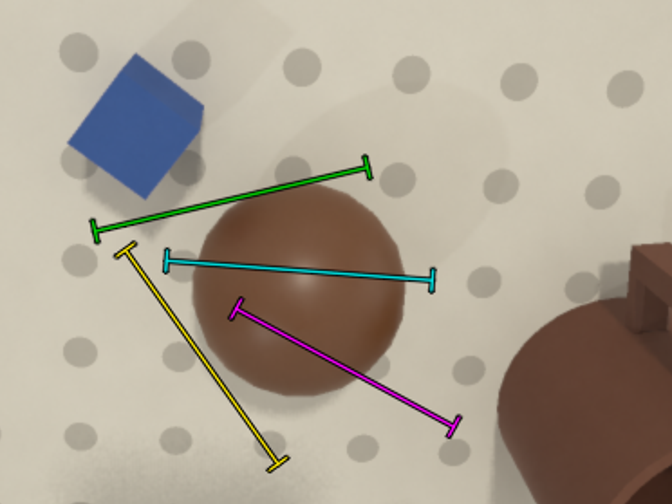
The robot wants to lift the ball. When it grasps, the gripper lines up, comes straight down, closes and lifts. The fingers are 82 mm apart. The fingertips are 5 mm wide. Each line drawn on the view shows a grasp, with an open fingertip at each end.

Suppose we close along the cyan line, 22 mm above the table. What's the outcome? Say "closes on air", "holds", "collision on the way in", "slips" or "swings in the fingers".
holds
